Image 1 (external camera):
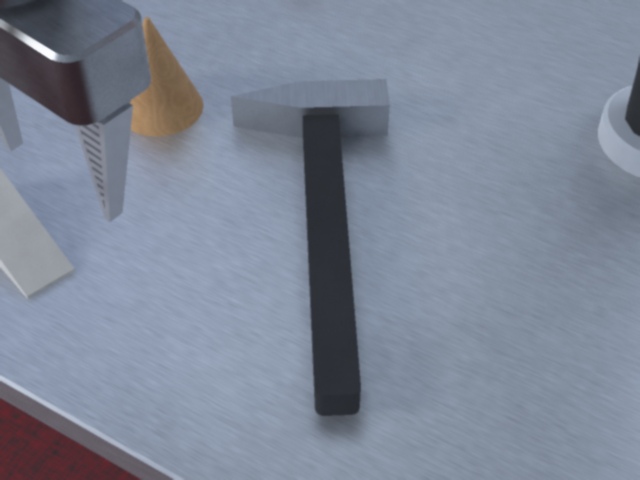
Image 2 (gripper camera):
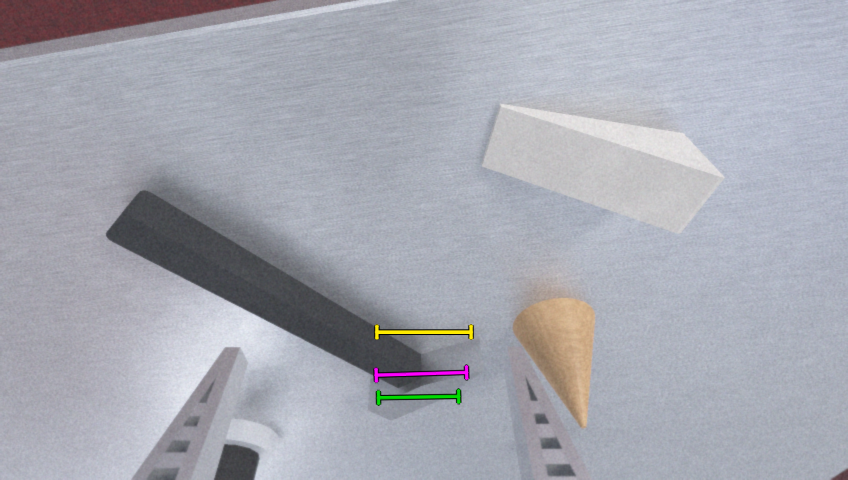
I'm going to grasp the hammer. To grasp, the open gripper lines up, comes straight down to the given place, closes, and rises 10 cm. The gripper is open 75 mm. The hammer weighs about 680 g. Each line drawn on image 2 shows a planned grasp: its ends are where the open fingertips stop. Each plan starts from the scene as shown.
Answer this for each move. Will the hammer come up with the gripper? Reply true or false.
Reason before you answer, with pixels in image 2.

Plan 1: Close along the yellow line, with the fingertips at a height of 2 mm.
Open fingertips: [376, 332] and [471, 331]
Way in: a finger hits the hammer at [375, 351].
Answer: false

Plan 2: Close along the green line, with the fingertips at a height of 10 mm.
Open fingertips: [378, 397] and [458, 396]
Way in: clear.
The fingers overlap it by 19 mm from their tips.
They meet a corner or a slope.
That's too steep for friction to hold.
Answer: false
